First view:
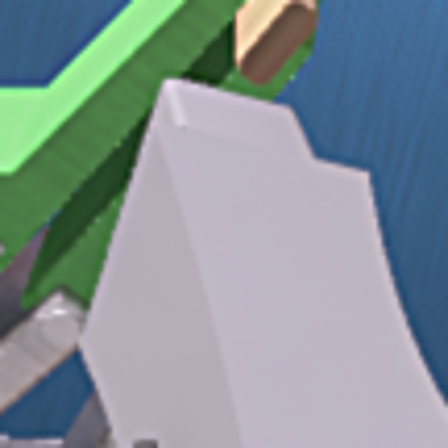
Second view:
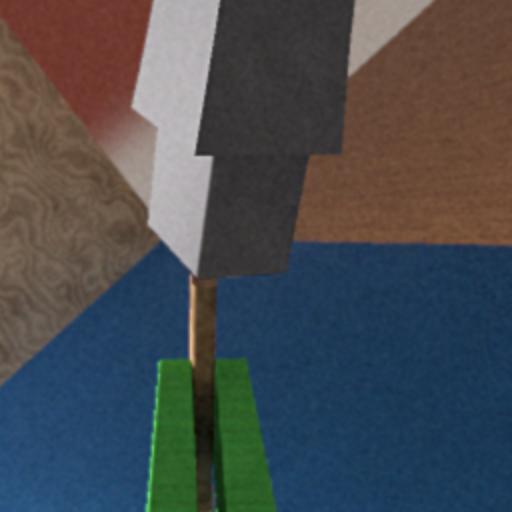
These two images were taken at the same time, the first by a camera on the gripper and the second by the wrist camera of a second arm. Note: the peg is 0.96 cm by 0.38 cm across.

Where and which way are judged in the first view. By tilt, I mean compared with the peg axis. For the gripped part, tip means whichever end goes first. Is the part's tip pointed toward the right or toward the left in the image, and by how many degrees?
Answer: Toward the left, 8°
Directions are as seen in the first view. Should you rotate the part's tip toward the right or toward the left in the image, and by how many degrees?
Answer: Toward the right, 8°
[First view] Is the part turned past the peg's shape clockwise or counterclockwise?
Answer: counterclockwise
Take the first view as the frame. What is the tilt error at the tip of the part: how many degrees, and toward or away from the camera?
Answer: 2° toward the camera
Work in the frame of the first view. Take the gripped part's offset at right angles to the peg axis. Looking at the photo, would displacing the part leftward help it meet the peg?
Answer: No
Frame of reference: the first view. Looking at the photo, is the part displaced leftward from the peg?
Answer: Yes
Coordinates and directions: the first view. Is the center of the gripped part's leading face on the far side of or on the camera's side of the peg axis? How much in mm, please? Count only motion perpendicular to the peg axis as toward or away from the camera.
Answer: Far side, 10 mm
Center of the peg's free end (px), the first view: [277, 43]
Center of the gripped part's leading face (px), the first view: [201, 182]
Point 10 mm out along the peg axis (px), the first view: [280, 76]
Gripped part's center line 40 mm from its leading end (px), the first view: [267, 404]
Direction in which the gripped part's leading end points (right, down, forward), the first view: [-0.25, -0.35, 0.90]
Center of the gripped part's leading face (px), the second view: [214, 247]
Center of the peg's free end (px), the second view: [203, 271]
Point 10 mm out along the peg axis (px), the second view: [204, 212]
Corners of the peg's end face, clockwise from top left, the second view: [190, 258], [214, 257], [217, 286], [192, 287]
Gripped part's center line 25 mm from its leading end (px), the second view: [242, 56]
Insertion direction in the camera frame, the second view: [0.01, 0.85, 0.52]
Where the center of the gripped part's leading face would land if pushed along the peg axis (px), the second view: [212, 314]
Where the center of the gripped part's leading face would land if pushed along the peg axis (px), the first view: [202, 142]
